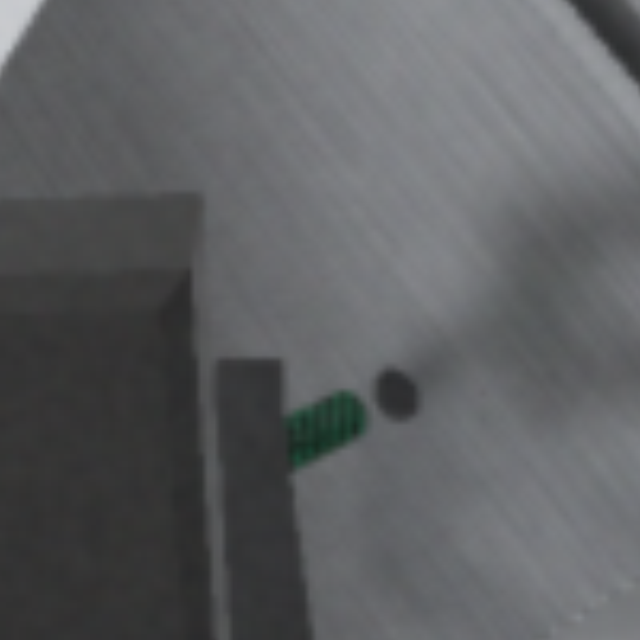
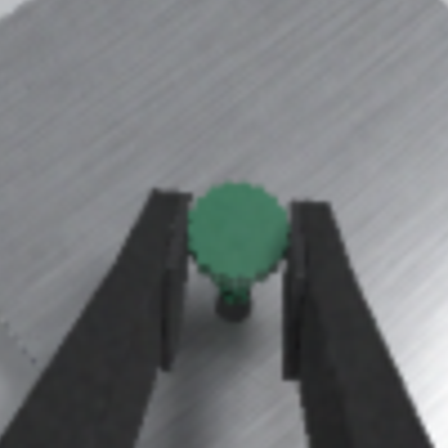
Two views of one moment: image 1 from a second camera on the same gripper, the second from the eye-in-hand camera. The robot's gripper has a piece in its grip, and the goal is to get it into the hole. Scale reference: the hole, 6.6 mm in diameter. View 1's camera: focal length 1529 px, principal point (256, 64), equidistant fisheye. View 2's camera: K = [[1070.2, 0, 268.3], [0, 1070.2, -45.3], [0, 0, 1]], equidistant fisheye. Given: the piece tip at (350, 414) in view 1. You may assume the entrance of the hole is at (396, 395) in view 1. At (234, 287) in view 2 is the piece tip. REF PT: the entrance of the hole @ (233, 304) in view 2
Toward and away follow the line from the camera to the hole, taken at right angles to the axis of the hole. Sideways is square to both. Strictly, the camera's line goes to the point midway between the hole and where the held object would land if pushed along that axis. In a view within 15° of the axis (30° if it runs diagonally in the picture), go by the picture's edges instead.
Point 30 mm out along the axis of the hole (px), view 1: (221, 494)
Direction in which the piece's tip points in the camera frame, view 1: [0.67, -0.15, 0.72]
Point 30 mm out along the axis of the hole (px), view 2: (232, 259)
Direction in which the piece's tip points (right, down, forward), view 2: [-0.05, 0.55, 0.84]
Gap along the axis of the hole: 6.9 mm
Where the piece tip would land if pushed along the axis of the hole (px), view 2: (234, 297)
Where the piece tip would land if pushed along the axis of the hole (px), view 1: (386, 393)
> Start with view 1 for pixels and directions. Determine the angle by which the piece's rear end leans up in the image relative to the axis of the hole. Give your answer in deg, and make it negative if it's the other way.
2.2
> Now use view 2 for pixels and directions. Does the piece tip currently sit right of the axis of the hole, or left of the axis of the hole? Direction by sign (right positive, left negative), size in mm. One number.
0.1
